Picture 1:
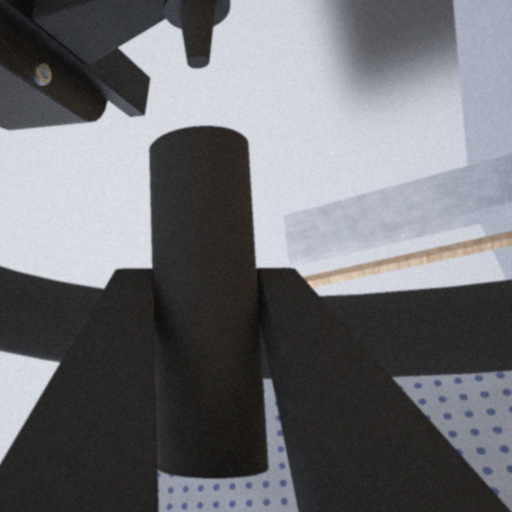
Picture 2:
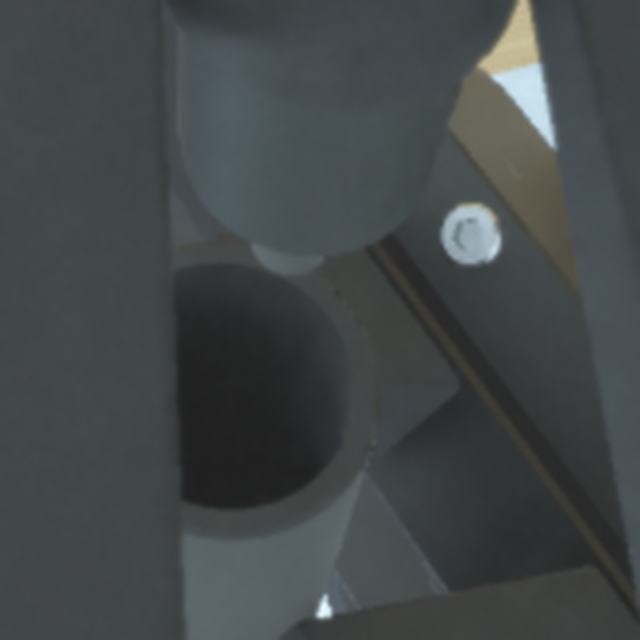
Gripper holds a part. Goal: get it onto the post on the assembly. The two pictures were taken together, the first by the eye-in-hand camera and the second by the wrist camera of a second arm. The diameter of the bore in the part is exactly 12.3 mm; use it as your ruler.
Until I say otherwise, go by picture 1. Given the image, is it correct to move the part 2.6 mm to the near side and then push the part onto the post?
Yes. It's already straight, so go ahead.
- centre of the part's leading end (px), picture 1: (198, 146)
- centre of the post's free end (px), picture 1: (198, 62)
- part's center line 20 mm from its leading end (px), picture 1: (203, 277)
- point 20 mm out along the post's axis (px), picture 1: (201, 189)
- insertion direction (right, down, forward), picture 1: [0.00, -0.98, 0.18]
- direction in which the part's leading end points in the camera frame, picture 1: [-0.02, -0.98, 0.18]
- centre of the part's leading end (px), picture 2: (225, 382)
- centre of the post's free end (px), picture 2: (289, 239)
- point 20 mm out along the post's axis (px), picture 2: (259, 416)
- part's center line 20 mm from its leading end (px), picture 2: (203, 521)
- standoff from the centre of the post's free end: 12.3 mm
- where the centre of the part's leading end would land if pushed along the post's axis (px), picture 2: (240, 268)
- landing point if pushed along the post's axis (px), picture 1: (196, 72)

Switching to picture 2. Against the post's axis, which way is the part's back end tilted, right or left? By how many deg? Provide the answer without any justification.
left, 1°
